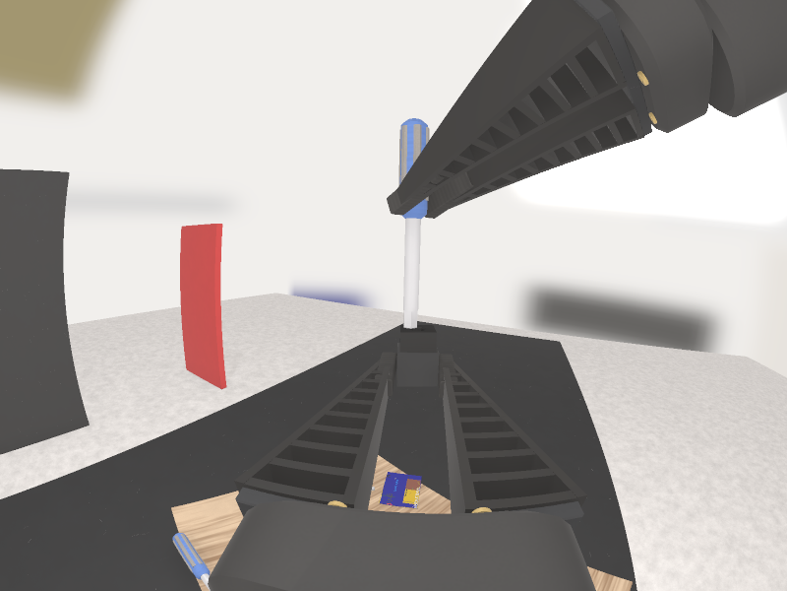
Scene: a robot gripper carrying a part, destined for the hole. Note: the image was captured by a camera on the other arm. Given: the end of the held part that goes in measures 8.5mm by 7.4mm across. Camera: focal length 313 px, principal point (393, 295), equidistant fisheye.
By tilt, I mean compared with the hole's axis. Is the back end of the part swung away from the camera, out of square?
No
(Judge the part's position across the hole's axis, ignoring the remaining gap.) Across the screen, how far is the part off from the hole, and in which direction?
4.3 mm to the left
